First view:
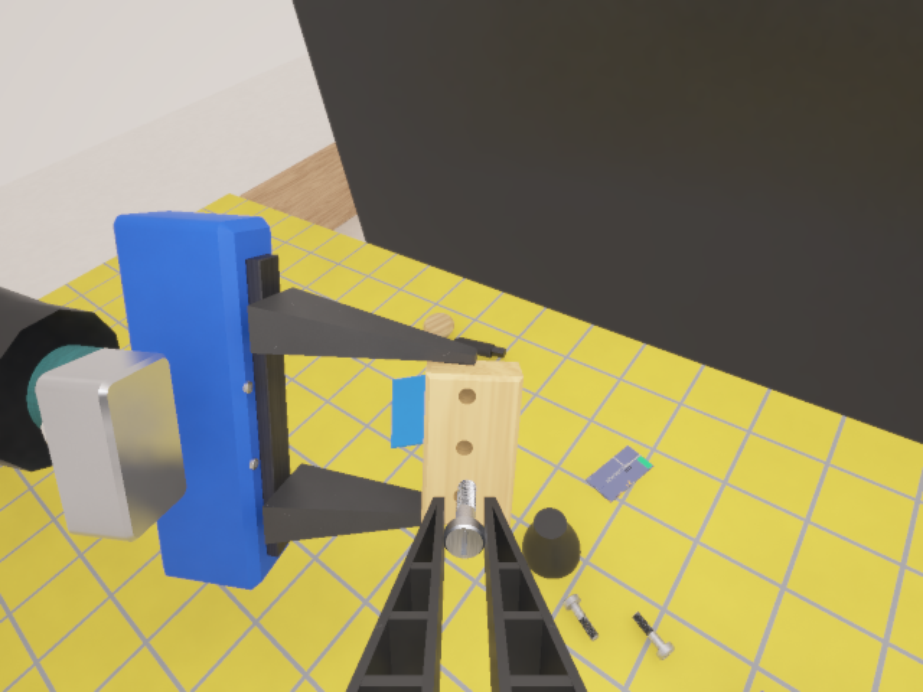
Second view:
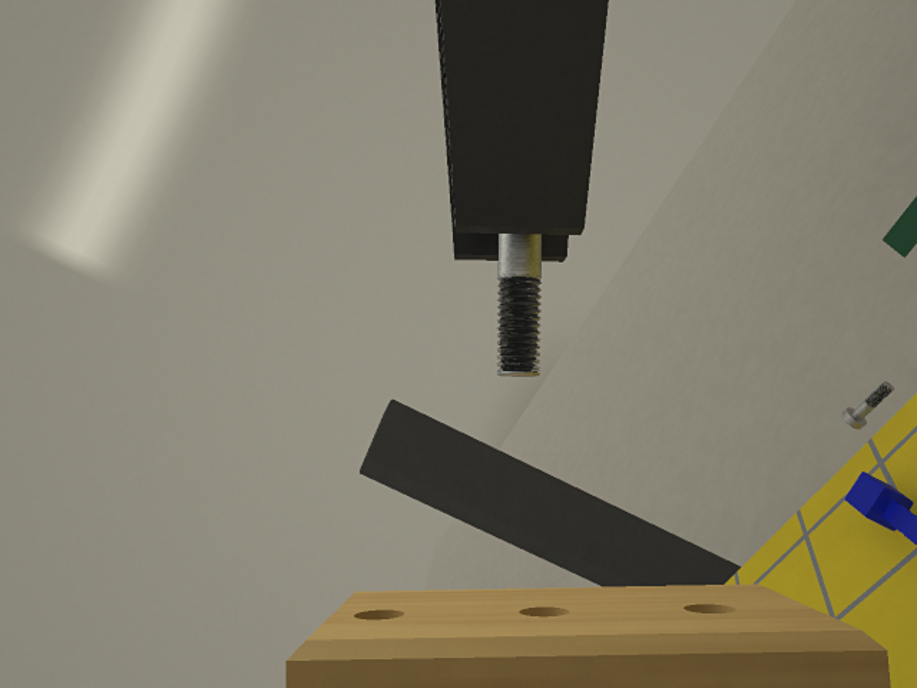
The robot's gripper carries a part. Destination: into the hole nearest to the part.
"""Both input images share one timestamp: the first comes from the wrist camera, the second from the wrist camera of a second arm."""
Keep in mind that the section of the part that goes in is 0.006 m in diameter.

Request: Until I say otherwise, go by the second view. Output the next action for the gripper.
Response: Swing the part's tail end 2 degrees left and 3 degrees to the far side, pivoting on its tip. Shift the part 2.5 mm right. Then slide it straight in.
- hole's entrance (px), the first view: (464, 448)
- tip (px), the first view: (467, 486)
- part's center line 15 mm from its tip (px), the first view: (465, 517)
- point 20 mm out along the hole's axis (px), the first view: (466, 476)
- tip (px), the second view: (518, 375)
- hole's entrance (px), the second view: (544, 611)
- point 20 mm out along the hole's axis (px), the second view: (539, 452)
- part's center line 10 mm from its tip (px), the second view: (519, 300)
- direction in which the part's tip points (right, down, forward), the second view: [-0.02, 1.00, -0.09]
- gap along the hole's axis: 30.1 mm
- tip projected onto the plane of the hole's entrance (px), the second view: (524, 612)
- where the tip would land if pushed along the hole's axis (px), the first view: (464, 442)
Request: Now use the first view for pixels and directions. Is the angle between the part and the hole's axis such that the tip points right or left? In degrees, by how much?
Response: 4 degrees right
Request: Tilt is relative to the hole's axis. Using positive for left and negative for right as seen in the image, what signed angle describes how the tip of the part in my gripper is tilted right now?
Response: -4°
